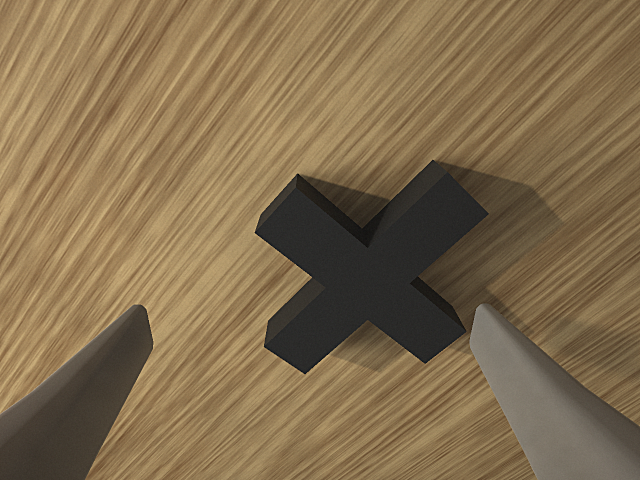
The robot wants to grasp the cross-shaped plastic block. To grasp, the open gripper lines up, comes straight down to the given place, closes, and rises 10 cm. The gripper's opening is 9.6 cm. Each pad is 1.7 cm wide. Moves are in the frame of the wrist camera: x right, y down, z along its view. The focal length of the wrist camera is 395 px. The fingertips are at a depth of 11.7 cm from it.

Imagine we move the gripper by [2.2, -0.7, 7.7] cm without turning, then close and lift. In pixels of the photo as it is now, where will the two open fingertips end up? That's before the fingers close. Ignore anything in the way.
[263, 278] and [457, 278]

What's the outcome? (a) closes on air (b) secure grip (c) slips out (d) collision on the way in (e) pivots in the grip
b

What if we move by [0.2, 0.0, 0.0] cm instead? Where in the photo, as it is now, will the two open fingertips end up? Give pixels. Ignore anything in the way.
[156, 326] and [478, 325]

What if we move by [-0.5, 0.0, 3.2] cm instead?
[172, 307] and [426, 307]

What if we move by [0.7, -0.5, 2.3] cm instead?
[197, 298] and [466, 297]

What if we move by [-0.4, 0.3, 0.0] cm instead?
[135, 336] and [458, 335]
